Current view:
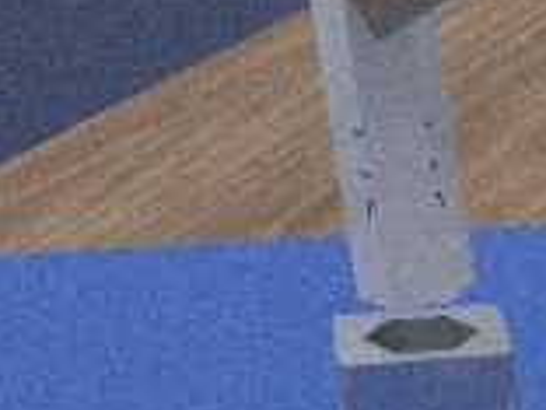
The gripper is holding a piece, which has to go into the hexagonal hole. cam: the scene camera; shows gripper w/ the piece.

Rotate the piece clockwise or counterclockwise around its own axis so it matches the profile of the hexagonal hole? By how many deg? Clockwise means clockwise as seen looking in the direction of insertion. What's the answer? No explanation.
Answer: 0 degrees
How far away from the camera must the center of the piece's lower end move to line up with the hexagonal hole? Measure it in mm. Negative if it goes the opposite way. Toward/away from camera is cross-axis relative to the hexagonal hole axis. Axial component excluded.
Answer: 1.1
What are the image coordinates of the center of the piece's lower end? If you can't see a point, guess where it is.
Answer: [417, 290]
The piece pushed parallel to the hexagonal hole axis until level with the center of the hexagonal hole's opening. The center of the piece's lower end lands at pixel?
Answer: [420, 336]
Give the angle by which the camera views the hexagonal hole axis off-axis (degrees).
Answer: 71 degrees
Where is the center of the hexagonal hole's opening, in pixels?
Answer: [421, 334]
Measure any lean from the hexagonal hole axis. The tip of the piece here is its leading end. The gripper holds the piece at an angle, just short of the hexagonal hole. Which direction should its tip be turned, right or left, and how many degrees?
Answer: Left, 4 degrees
